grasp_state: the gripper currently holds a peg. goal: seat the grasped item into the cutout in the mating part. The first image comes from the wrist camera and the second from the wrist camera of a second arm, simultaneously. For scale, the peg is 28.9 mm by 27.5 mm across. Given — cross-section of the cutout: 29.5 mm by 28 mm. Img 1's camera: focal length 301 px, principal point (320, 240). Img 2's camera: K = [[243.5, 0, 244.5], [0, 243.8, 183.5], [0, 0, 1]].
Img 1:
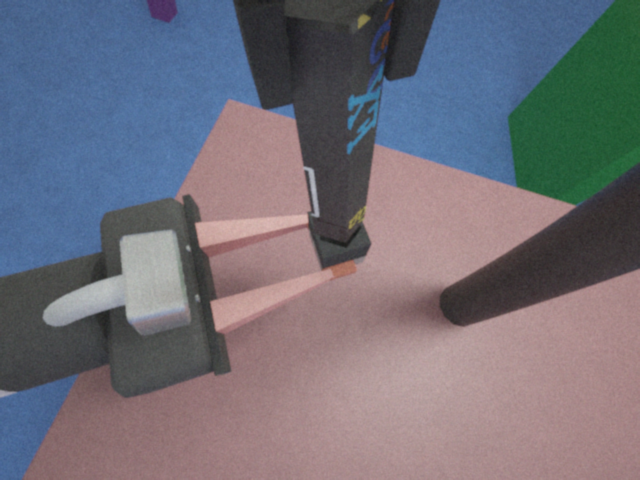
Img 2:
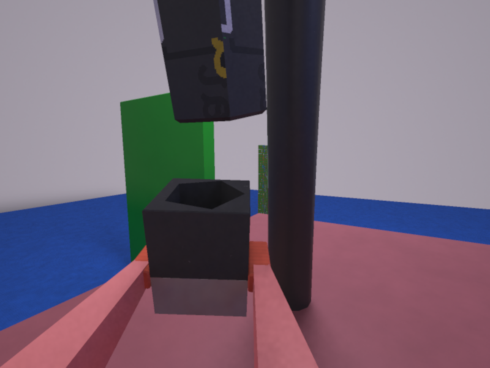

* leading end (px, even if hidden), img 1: (337, 220)
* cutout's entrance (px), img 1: (338, 227)
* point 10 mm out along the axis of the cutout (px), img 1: (339, 221)
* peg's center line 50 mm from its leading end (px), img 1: (335, 160)
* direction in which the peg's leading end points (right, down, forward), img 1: [0.06, 0.44, 0.90]
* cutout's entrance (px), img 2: (204, 192)
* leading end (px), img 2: (220, 117)
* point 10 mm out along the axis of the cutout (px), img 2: (204, 167)
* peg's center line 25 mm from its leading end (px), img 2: (210, 28)
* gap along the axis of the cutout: 28.6 mm
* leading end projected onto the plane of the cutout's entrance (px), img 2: (220, 198)
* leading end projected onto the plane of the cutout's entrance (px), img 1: (334, 238)
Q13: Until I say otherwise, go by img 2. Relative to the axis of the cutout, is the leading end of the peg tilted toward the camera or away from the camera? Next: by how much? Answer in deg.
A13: away, 1°
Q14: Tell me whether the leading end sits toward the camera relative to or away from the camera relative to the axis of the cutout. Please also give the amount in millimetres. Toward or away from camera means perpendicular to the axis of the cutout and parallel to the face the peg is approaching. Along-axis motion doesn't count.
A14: toward, 6.0 mm
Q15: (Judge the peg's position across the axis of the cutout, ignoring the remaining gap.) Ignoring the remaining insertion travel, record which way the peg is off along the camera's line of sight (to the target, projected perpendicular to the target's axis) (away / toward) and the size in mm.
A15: Toward, 6.0 mm
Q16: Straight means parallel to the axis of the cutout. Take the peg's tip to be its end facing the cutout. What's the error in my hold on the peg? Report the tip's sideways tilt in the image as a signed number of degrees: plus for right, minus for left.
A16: 6°
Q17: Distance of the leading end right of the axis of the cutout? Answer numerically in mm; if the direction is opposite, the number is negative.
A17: +5.9
